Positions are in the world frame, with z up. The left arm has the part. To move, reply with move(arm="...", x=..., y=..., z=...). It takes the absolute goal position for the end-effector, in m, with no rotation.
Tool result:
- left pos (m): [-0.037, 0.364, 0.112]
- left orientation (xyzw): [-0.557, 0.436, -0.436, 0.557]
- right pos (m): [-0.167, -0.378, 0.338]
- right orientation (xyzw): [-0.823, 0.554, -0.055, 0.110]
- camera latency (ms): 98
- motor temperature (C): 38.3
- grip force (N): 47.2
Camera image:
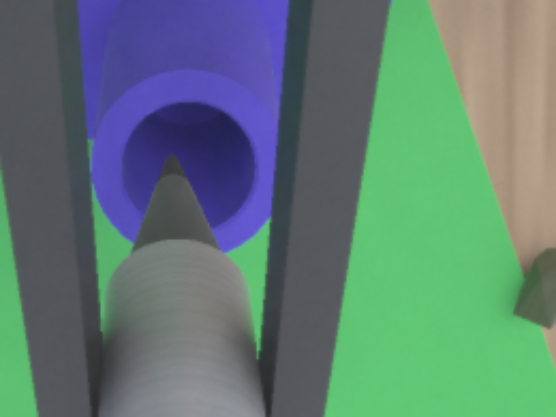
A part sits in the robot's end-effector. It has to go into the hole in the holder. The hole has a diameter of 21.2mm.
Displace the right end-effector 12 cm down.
move(arm="right", x=-0.167, y=-0.378, z=0.218)
